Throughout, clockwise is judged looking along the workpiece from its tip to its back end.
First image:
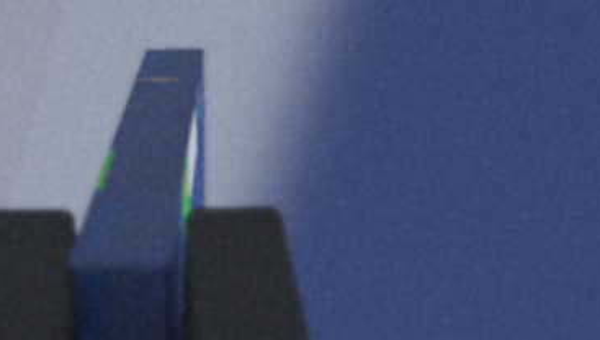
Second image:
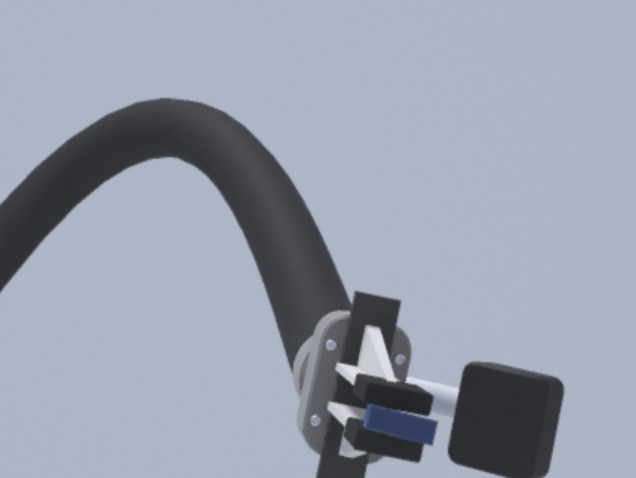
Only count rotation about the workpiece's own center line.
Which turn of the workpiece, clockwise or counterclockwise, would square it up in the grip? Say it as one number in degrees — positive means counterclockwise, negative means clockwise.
+2
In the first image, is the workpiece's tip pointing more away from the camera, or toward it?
away
